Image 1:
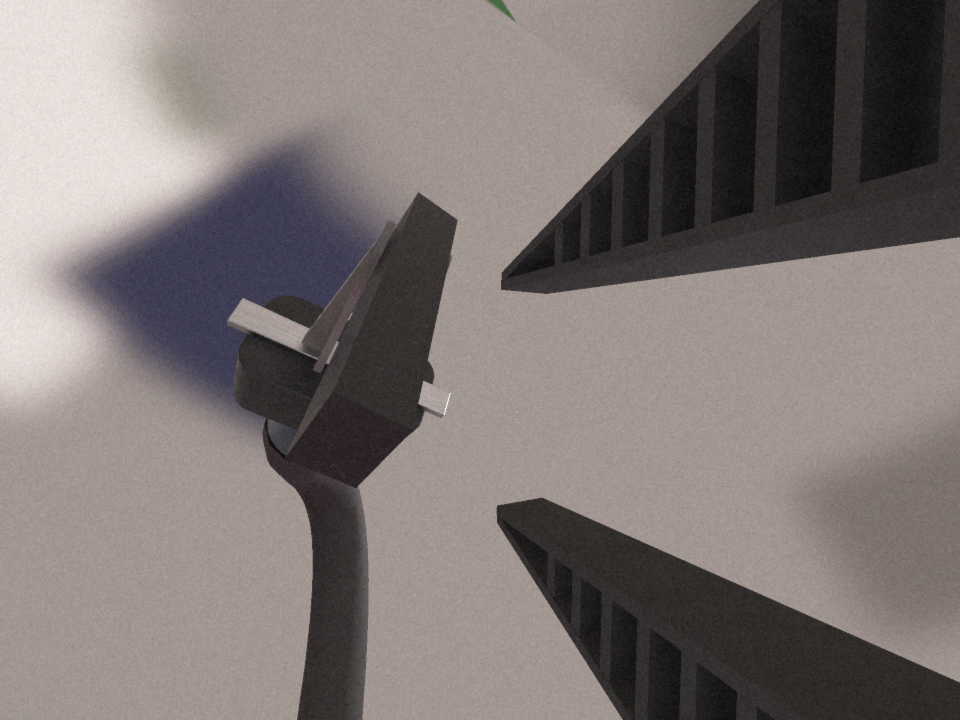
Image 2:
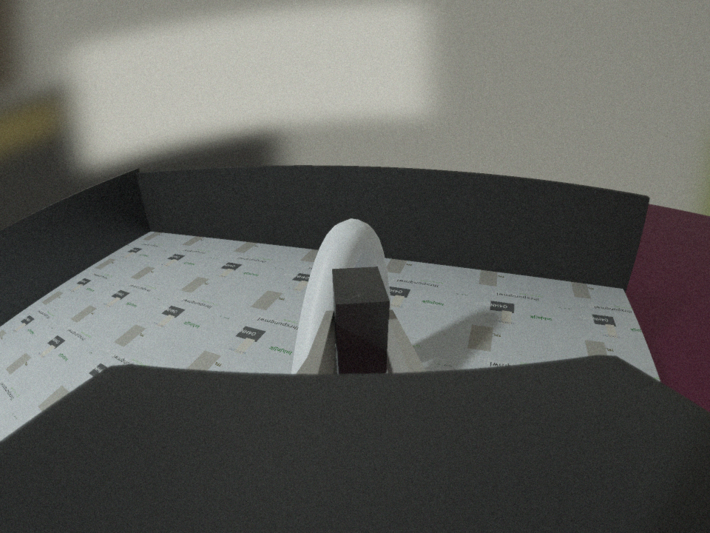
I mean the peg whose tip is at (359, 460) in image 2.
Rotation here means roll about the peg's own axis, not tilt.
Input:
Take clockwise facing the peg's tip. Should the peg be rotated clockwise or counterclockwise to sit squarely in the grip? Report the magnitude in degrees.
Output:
counterclockwise, 5 degrees

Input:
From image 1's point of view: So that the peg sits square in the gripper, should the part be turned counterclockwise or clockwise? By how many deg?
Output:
counterclockwise, 5 degrees
